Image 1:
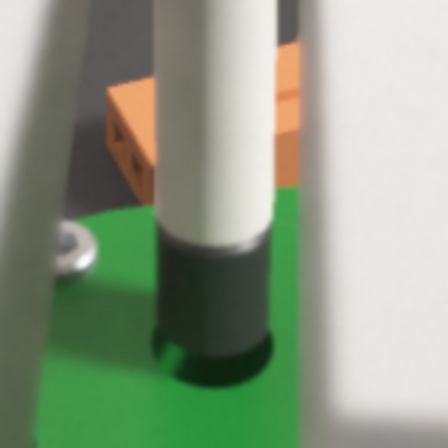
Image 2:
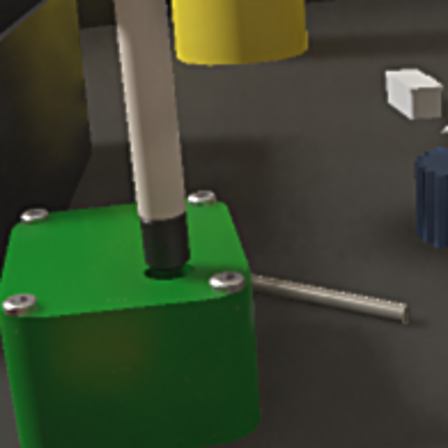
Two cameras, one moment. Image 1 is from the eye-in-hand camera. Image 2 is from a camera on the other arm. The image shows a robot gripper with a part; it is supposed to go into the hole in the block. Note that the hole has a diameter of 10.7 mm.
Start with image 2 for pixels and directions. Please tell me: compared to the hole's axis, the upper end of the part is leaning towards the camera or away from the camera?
Towards
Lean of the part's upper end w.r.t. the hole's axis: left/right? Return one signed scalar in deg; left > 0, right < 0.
+1
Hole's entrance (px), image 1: (212, 342)
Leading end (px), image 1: (212, 327)
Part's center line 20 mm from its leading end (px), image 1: (214, 127)
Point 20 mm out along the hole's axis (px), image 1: (215, 157)
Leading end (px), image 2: (168, 263)
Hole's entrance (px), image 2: (168, 270)
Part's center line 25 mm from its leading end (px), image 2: (156, 150)
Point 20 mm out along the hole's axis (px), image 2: (160, 179)
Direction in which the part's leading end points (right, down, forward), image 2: [0.08, 0.86, 0.51]
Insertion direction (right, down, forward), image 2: [0.08, 0.90, 0.44]
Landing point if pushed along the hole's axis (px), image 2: (168, 270)
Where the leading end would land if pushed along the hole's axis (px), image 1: (212, 343)
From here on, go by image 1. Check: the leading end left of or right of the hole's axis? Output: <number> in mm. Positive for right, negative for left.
0.0
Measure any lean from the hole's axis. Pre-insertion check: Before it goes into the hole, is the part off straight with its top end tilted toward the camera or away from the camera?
Its top end is tilted 5° away from the camera.
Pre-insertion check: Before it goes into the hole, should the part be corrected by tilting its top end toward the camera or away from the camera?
Its top end should be tilted 5° toward the camera.
